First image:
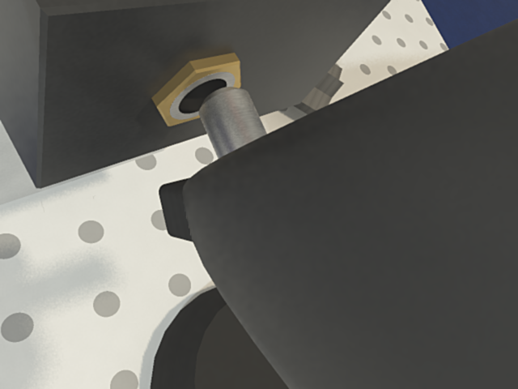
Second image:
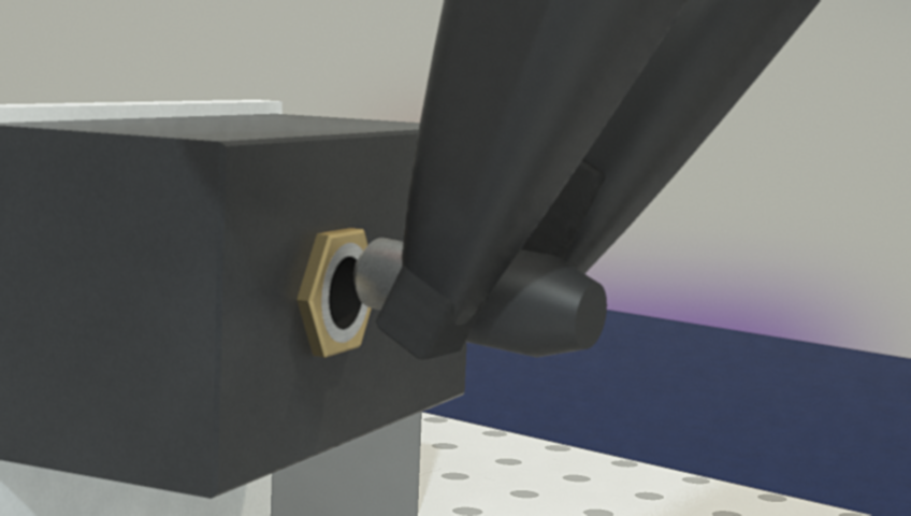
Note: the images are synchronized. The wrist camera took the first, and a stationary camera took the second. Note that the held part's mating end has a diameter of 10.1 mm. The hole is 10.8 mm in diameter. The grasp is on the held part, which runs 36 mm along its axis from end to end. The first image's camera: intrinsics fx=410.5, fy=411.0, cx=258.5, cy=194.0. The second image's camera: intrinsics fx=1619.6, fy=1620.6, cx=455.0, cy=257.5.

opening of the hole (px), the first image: (203, 96)
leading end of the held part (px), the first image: (220, 97)
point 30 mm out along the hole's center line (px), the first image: (284, 228)
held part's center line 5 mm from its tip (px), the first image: (231, 120)
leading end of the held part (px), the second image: (368, 271)
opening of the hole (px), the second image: (346, 292)
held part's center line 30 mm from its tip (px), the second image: (550, 307)
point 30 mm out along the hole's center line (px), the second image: (539, 314)
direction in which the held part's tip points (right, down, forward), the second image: [-0.84, -0.16, 0.52]
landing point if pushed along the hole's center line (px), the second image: (350, 269)
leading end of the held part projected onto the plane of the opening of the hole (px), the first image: (213, 85)
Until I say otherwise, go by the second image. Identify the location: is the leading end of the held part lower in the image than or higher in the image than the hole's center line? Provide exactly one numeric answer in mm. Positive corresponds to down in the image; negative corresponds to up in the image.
-3
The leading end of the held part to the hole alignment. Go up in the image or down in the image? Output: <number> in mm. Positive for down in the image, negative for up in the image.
3
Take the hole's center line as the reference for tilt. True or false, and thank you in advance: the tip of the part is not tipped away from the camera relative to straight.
False
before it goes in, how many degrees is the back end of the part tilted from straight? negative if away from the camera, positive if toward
+6.5°
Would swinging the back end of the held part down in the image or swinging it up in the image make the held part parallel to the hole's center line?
up
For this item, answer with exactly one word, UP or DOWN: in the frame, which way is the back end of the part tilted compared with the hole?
DOWN
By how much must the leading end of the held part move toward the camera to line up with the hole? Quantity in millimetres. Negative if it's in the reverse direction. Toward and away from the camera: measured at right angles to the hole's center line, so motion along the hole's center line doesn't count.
0
